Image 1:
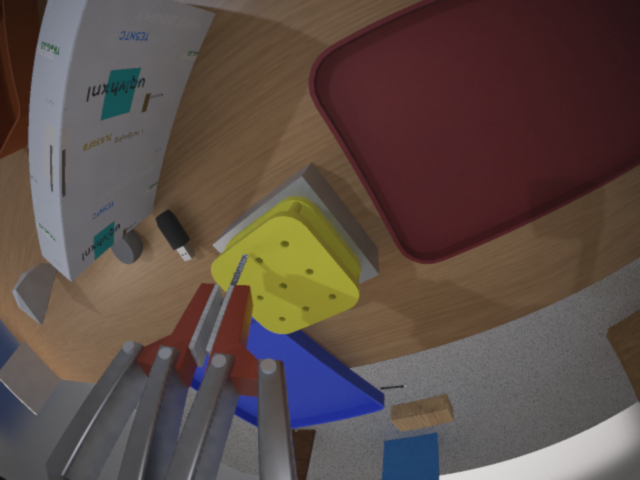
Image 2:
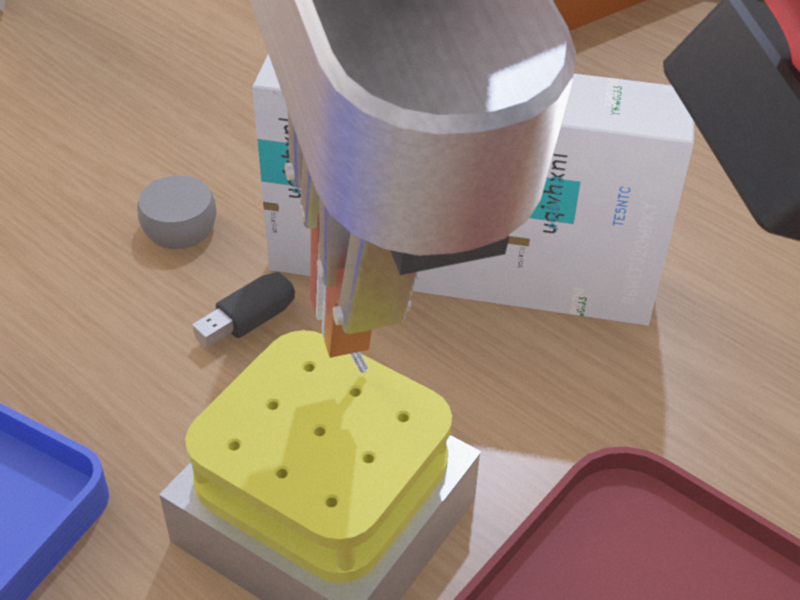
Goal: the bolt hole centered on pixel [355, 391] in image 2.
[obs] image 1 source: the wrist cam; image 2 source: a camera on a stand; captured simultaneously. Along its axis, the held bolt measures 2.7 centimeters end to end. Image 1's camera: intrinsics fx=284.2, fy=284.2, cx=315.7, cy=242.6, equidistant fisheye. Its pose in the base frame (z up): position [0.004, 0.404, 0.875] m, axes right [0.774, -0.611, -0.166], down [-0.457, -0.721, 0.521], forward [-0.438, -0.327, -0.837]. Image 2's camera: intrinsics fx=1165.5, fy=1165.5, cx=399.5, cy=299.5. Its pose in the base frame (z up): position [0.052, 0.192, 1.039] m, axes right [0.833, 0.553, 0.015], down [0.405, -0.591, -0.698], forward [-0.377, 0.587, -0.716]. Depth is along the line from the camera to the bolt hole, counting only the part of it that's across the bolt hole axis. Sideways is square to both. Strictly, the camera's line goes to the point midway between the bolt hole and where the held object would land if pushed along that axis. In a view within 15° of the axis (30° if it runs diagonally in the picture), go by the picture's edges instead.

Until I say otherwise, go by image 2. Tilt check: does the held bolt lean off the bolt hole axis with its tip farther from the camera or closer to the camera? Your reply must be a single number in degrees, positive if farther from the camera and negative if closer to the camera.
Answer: 3
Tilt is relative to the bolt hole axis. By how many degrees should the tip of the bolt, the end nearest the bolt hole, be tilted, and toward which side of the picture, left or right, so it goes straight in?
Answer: 18° to the left
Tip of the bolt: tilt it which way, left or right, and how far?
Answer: 18° to the left
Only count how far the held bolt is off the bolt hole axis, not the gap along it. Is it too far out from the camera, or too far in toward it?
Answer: Too far out from the camera, 6 mm.
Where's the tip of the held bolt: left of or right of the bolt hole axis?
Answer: right
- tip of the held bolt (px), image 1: x=245, y=255
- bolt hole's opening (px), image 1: x=259, y=261
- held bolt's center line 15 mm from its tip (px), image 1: x=234, y=282
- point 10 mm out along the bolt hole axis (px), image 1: x=251, y=274
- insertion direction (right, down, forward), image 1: [0.17, -0.52, 0.84]
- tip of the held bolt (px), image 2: x=363, y=369
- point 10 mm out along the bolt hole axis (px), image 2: x=354, y=368
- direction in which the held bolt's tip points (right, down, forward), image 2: [0.29, 0.62, 0.72]
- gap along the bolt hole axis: 2 mm
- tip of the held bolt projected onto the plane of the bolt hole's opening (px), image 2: x=363, y=374
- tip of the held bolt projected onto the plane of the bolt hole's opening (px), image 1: x=247, y=252
